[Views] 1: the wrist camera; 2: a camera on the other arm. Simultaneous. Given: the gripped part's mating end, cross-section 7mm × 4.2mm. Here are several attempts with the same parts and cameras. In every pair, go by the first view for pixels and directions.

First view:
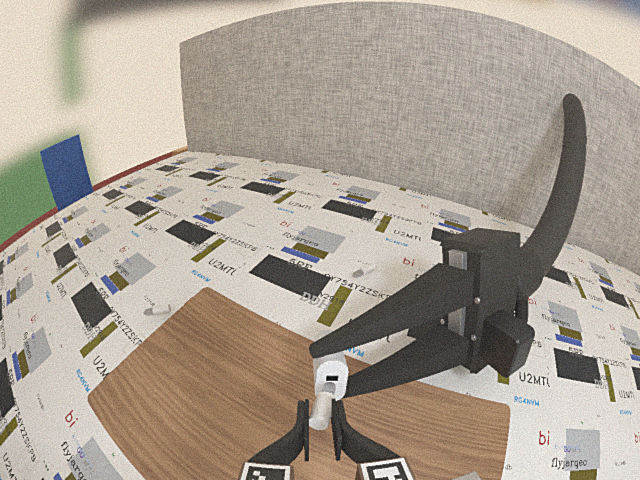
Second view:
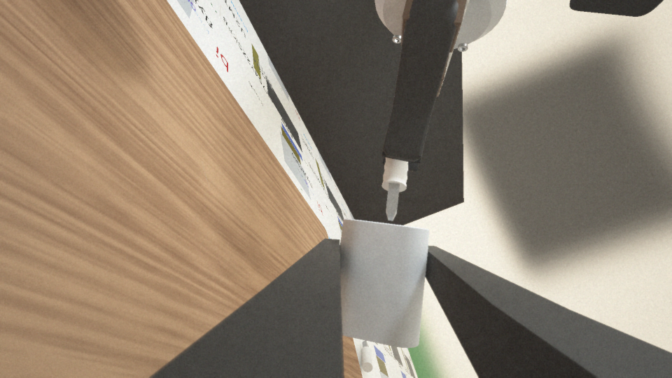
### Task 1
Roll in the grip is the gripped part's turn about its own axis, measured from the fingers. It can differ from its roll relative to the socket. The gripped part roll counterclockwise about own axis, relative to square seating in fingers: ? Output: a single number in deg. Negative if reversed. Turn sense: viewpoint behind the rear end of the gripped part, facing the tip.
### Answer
0
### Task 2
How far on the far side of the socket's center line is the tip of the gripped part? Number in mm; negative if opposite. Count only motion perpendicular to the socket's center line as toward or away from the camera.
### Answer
2
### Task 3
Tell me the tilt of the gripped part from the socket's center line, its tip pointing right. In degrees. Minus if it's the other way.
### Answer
16
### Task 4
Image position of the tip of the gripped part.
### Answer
[330, 383]

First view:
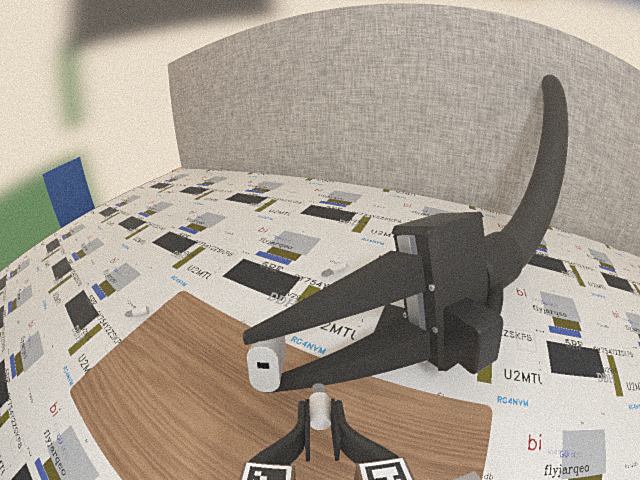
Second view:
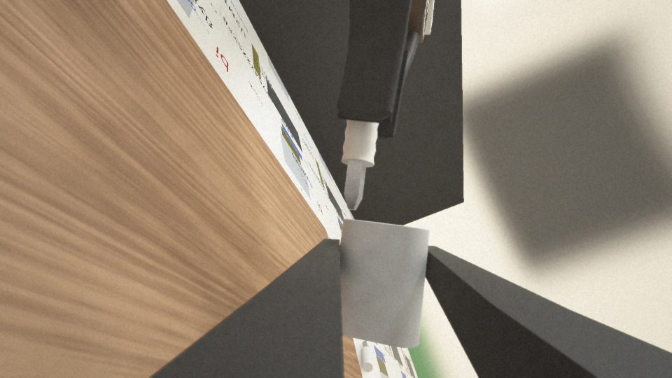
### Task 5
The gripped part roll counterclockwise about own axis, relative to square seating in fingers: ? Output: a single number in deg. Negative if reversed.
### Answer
-1
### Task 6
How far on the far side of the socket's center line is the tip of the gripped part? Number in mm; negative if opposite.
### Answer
7
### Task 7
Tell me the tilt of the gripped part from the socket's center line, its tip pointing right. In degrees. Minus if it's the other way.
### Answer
0
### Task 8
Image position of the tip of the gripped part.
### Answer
[318, 384]

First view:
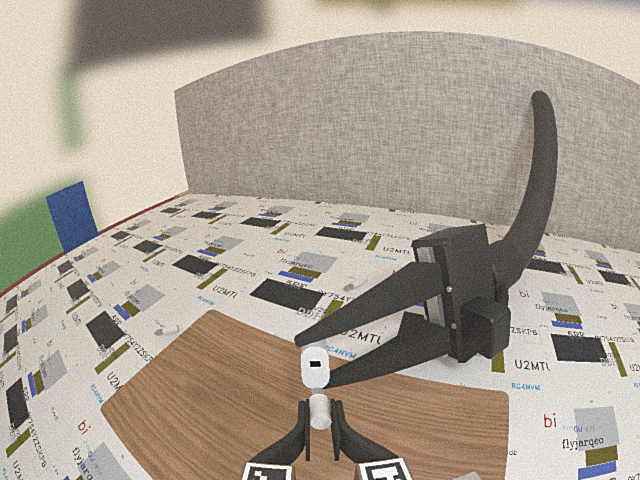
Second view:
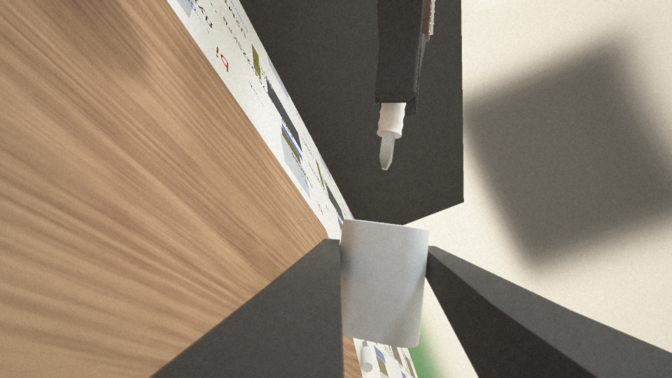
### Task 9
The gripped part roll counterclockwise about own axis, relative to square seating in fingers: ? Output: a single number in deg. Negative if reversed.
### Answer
0
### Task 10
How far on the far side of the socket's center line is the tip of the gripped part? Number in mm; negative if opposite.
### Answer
7
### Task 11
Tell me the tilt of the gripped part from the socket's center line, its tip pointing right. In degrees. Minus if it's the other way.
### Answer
-1
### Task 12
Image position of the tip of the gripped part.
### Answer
[317, 388]
